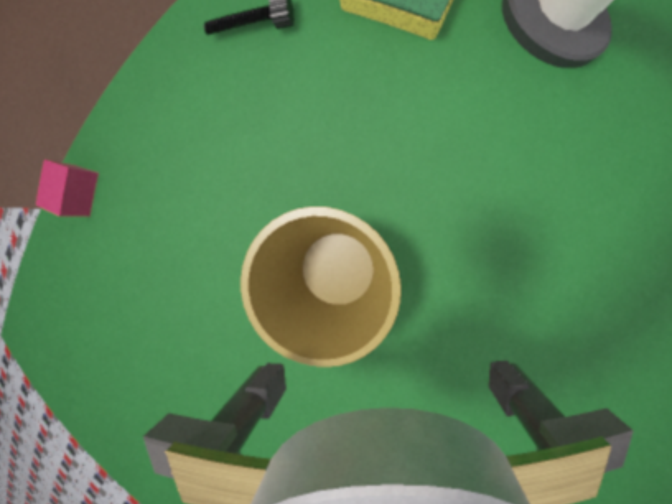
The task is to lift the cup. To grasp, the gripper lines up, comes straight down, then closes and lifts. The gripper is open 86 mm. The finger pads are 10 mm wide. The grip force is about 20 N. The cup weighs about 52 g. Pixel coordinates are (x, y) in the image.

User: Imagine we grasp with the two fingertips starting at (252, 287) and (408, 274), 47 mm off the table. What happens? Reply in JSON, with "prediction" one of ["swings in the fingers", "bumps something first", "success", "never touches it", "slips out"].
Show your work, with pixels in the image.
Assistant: Way in: clear.
The fingers overlap it by 27 mm from their tips.
Width at the pads: 74 mm
Once gripped, the pads press on it about 10° from head-on.
Weight: about 52 g
Center of mass: (330, 277), 2 mm horizontally from the middle of where it's gripped
The pads can hold that.
Answer: {"prediction": "success"}
